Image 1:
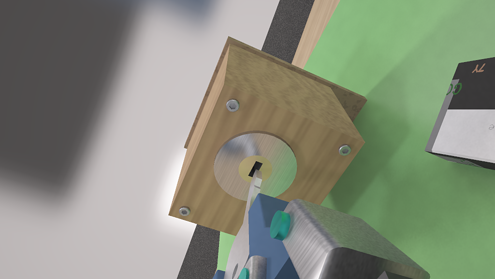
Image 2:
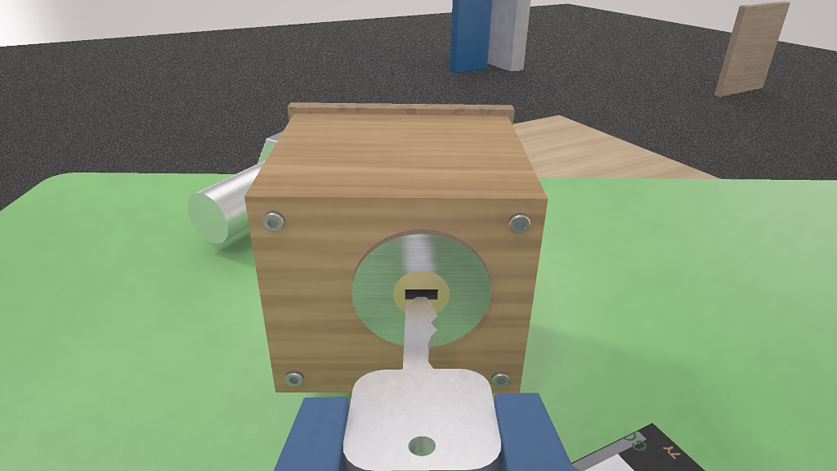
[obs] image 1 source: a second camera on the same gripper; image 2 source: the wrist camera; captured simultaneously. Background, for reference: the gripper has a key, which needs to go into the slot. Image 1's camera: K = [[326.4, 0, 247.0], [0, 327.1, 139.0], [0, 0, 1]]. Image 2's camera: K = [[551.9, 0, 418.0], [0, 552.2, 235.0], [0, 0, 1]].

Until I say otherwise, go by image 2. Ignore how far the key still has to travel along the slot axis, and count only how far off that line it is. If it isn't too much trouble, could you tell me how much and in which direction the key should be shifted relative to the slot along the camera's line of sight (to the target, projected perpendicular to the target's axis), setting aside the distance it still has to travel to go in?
0.9 mm toward the camera
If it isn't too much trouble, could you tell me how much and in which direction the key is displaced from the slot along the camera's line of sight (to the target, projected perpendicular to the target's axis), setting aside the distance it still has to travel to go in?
0.9 mm away from the camera
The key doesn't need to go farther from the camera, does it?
No, it doesn't.
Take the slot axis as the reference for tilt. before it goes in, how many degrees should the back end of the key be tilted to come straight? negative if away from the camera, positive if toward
-8°
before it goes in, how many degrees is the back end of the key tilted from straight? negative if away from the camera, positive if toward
+8°
